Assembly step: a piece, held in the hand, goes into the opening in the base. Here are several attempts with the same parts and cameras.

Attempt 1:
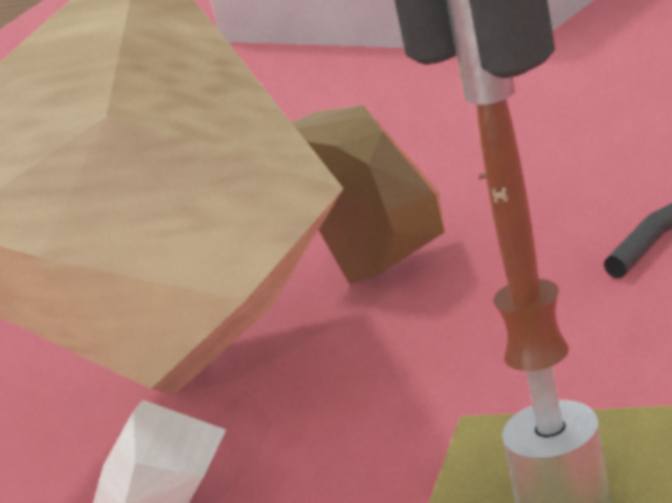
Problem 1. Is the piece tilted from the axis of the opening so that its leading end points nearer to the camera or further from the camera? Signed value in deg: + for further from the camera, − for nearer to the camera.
0

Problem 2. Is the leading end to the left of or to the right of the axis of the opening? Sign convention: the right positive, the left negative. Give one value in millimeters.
0.0

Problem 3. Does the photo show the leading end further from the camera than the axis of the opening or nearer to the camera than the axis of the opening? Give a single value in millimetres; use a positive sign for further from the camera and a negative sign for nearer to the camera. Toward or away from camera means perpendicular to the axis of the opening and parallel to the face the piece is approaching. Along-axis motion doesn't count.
0.0

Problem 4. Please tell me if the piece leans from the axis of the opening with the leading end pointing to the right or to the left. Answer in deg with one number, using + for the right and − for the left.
0
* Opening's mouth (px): (550, 427)
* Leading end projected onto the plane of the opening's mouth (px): (550, 427)

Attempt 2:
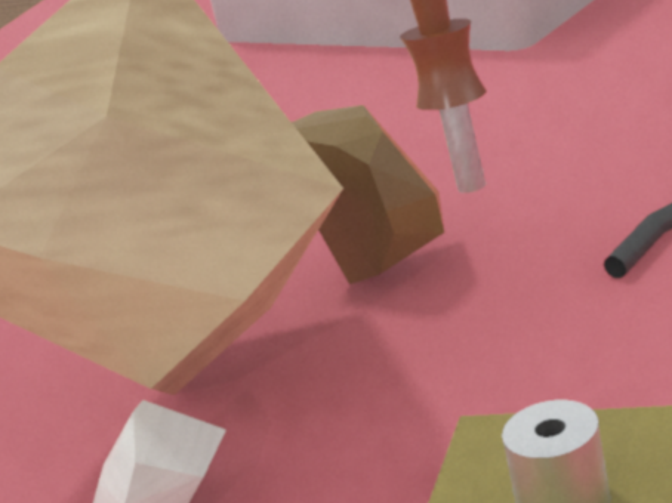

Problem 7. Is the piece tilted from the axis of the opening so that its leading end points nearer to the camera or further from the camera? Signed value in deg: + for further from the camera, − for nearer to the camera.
-6

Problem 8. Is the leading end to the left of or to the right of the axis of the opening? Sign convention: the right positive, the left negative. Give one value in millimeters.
-4.6

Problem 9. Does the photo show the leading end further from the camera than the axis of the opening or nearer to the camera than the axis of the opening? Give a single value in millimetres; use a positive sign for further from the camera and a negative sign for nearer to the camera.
-4.1

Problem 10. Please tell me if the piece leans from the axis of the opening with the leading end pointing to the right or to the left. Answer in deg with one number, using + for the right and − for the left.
2
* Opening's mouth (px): (550, 427)
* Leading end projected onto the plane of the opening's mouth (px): (522, 450)

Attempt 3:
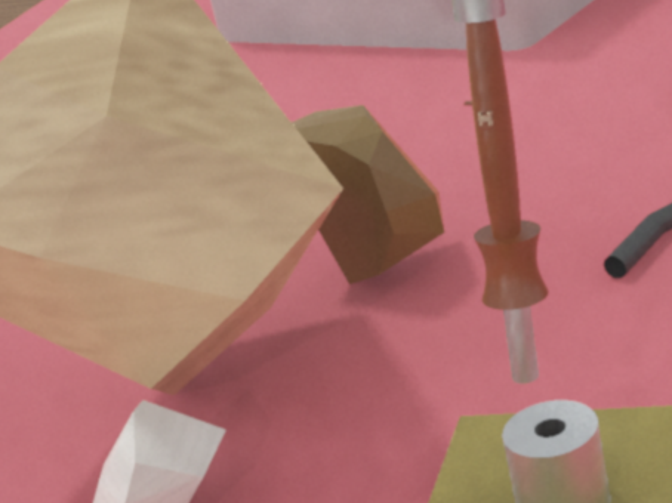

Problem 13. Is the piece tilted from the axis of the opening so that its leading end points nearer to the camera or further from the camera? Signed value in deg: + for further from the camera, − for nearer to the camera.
-5

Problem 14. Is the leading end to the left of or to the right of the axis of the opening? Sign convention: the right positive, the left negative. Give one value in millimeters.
-2.2

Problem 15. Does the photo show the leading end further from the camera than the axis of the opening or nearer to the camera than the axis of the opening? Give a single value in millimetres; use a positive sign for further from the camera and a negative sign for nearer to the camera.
-2.4

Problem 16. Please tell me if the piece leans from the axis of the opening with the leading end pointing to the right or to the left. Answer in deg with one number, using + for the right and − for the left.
-3
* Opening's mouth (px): (550, 427)
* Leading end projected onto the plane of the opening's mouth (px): (537, 440)

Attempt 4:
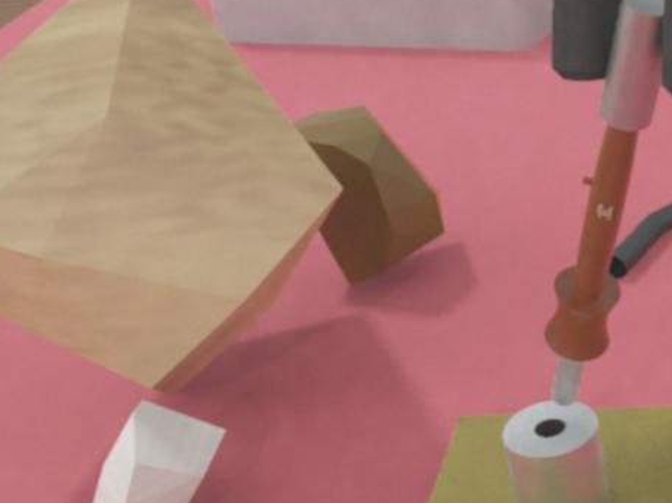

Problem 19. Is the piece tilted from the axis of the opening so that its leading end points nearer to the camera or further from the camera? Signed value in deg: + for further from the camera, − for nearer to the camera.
18

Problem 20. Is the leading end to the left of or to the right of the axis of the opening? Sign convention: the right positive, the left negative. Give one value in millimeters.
2.8

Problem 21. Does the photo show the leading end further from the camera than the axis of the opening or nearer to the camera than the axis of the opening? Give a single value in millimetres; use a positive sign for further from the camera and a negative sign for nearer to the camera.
2.5

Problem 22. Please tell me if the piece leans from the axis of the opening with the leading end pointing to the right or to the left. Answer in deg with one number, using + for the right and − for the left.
-15
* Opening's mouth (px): (550, 427)
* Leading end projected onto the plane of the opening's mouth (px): (567, 414)

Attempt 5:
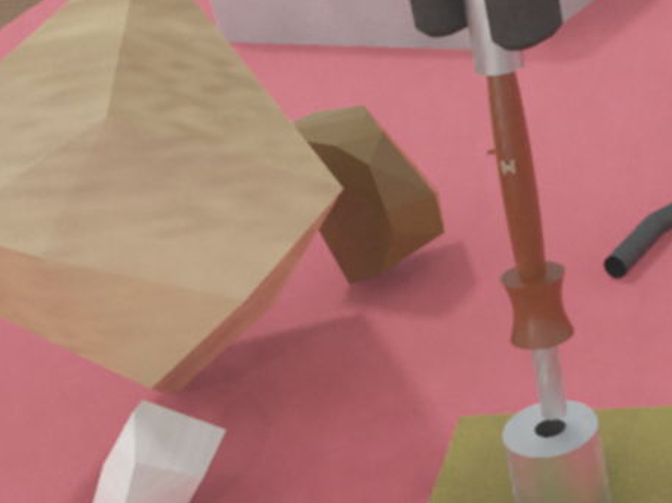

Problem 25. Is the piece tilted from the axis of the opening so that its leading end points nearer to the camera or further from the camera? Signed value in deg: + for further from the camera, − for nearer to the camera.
-6

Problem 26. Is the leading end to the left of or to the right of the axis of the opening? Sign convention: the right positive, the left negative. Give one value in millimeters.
1.0

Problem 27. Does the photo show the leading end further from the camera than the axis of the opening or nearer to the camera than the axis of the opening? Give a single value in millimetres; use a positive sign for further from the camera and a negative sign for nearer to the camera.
1.0

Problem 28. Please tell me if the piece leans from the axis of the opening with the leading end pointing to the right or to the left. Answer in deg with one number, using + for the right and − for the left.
-1
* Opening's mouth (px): (550, 427)
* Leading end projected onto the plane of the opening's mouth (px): (556, 422)

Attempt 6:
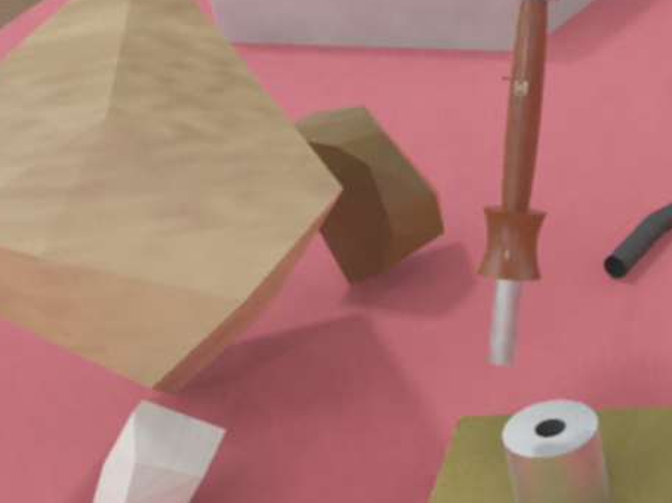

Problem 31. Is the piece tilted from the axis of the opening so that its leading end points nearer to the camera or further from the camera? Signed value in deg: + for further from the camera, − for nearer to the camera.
-19

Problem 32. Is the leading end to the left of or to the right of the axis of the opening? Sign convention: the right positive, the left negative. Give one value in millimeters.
-5.3

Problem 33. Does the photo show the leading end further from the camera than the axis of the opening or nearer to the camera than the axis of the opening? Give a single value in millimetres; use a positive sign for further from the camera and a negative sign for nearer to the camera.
1.8

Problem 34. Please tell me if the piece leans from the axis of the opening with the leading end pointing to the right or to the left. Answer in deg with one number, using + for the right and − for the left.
-16
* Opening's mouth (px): (550, 427)
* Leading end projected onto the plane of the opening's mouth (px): (513, 428)

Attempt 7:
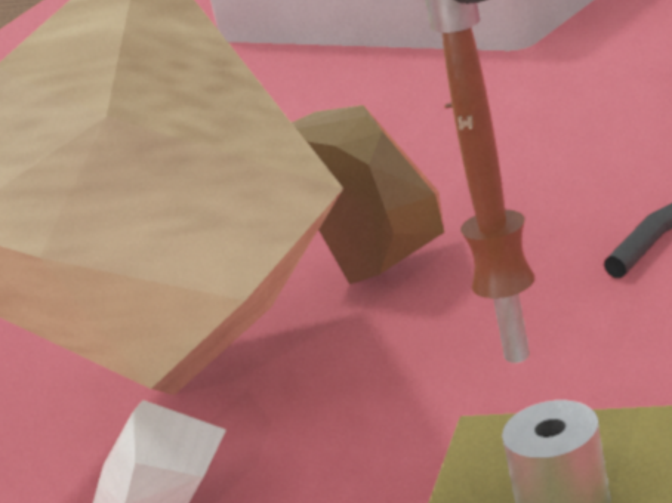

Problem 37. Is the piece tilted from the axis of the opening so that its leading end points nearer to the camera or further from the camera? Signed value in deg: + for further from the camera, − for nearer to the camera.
0

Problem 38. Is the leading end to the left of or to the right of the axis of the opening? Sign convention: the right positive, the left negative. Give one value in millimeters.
-2.9

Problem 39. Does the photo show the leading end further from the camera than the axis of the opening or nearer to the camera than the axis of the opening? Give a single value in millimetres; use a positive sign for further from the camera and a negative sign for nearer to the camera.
7.5

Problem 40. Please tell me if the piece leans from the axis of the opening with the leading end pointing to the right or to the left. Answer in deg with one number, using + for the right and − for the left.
0
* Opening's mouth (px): (550, 427)
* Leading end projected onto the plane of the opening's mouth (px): (526, 404)

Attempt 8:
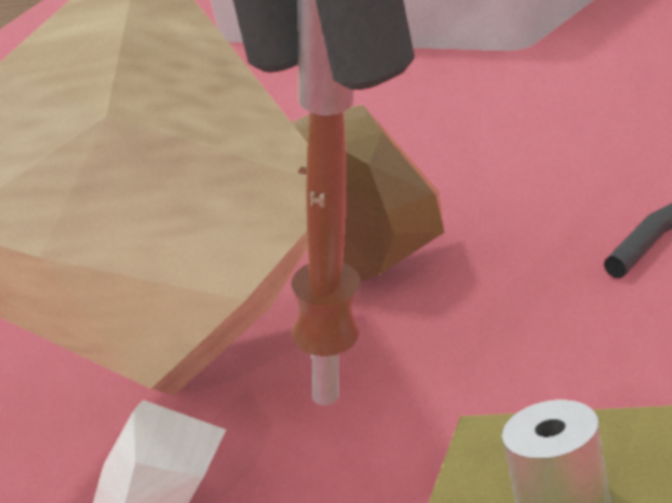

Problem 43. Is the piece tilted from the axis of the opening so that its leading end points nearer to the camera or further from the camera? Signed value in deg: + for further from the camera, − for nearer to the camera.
15

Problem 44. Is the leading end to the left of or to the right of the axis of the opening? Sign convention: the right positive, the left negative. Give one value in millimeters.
-31.1

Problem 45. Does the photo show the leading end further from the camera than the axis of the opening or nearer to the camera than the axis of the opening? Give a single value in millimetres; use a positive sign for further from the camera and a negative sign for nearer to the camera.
9.9

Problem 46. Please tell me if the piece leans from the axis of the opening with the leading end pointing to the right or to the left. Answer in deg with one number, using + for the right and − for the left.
-11
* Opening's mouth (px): (550, 427)
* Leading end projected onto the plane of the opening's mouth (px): (337, 443)
